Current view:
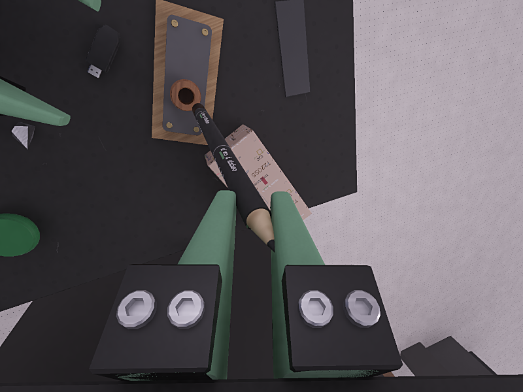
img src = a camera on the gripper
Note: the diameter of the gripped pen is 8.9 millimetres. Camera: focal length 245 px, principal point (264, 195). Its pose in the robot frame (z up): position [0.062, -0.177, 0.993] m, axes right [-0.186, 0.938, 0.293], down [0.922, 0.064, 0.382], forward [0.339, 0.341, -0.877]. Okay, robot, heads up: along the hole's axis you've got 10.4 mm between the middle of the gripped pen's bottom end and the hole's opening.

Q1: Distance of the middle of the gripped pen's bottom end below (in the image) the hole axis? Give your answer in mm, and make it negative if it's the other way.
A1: 8.3

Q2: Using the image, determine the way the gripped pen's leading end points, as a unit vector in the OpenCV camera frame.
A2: [-0.35, -0.53, 0.77]

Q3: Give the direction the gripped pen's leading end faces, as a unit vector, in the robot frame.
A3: [-0.16, -0.10, -0.98]

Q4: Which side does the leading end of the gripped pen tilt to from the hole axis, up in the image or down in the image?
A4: up

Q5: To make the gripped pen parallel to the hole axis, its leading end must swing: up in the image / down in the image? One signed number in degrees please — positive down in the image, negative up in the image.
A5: 10

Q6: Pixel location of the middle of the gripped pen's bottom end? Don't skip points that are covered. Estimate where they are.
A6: (198, 109)

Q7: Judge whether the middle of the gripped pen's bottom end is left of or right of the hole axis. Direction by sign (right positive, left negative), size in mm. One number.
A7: 7.2

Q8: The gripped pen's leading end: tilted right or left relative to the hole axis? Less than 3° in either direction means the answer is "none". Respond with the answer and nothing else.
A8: left

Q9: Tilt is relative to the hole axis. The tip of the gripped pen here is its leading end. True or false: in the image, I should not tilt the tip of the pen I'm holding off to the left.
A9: True

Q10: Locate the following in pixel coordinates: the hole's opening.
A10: (186, 96)

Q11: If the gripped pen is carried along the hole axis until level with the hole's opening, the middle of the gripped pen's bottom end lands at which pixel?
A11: (197, 108)

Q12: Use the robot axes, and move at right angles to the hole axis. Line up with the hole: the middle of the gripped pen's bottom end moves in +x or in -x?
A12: -x

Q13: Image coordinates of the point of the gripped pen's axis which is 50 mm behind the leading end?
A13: (211, 132)

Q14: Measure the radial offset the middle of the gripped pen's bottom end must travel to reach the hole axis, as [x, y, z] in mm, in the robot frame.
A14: [-6.8, -8.7, 0.0]
